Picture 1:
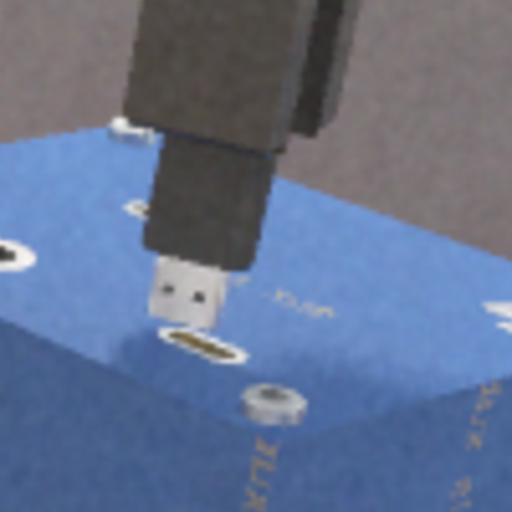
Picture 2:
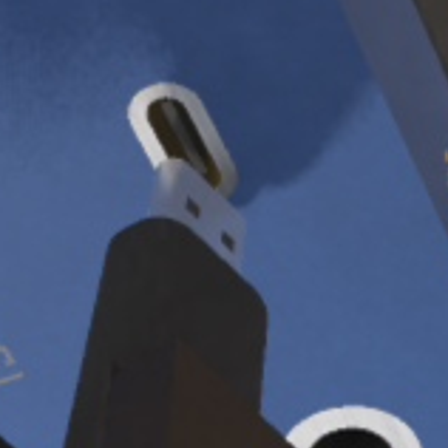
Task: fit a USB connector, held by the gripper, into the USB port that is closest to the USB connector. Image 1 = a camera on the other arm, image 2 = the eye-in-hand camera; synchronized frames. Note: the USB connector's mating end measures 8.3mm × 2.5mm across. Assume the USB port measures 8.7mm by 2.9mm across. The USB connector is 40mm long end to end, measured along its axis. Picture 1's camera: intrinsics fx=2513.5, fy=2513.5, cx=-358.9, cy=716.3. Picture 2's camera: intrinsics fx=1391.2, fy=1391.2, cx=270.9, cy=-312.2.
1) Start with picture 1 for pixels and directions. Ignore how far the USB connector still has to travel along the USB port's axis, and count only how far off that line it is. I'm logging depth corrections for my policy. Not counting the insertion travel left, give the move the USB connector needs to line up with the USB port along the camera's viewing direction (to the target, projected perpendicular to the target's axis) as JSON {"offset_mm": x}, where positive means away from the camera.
{"offset_mm": -1.9}
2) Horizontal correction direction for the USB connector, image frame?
right
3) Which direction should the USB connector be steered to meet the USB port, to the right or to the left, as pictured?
It should be steered to the right.
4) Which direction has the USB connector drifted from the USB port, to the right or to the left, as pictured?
It has drifted to the left.
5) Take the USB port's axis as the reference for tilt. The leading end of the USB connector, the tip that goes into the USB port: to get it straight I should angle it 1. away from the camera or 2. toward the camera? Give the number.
1
